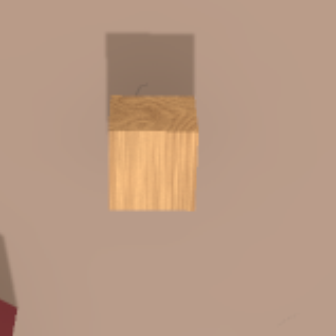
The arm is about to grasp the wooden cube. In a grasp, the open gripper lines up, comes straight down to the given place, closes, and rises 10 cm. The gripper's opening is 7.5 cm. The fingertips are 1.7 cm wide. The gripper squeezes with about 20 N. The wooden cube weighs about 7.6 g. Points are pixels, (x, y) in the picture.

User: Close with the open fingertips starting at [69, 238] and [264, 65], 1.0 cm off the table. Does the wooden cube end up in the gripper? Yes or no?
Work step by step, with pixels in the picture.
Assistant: Way in: clear.
The fingers overlap it by 1.3 cm from their tips.
Width at the pads: 3.2 cm
Once gripped, the pads press on it head-on.
Weight: about 7.6 g
Center of mass: [152, 152], 0.3 cm horizontally from the middle of where it's gripped
The pads can hold that.
Answer: Yes
